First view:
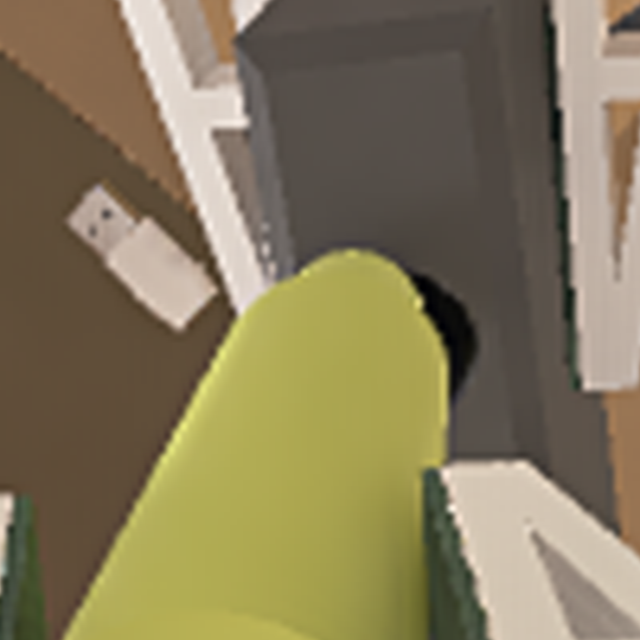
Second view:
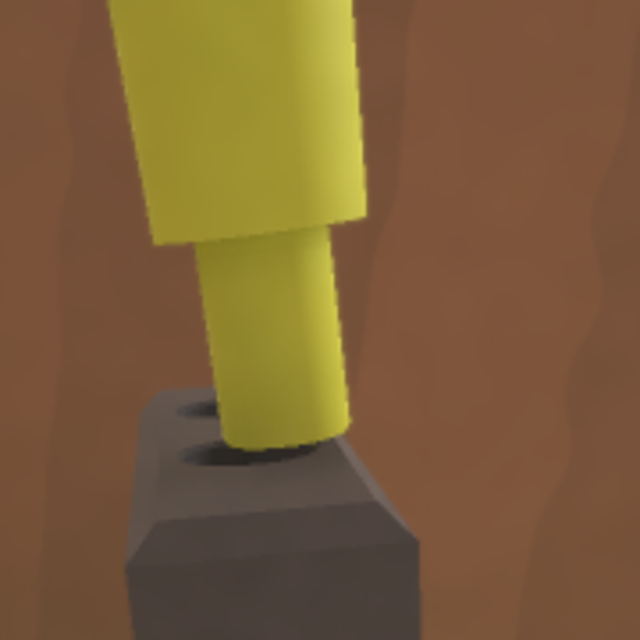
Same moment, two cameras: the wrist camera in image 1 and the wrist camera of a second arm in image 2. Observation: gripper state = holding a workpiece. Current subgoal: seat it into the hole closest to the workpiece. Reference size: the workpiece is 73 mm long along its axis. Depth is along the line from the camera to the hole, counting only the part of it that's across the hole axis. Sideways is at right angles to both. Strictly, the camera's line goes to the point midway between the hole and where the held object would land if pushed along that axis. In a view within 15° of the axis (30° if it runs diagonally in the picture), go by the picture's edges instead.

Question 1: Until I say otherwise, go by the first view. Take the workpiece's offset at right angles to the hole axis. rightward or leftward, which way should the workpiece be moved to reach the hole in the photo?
rightward
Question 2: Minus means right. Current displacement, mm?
4.4 mm
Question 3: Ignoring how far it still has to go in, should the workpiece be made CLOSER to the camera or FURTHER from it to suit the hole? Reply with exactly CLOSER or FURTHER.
FURTHER
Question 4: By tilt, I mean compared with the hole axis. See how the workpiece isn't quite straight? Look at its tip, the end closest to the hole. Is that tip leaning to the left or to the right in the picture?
Left
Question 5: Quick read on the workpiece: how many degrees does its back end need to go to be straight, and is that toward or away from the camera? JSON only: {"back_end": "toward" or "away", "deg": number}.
{"back_end": "away", "deg": 2}
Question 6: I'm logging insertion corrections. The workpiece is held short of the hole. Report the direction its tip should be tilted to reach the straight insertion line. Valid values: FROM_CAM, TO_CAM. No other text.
TO_CAM
